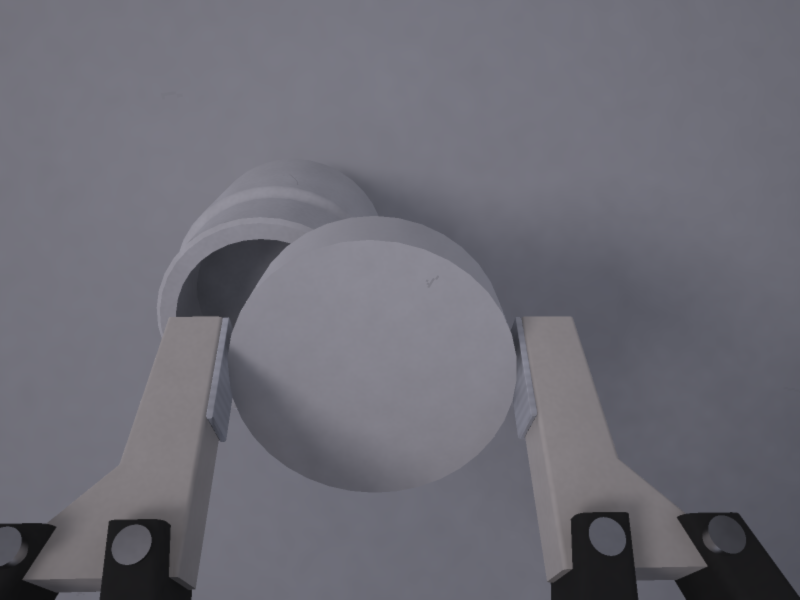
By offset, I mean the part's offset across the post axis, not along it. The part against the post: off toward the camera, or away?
toward the camera
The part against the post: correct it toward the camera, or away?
away
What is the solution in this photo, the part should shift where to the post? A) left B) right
A
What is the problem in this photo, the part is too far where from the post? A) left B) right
B
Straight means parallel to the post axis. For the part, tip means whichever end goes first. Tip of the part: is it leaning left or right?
Right.
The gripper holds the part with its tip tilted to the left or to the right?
The tip is tilted to the right.
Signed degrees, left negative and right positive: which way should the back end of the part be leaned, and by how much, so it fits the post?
+2°
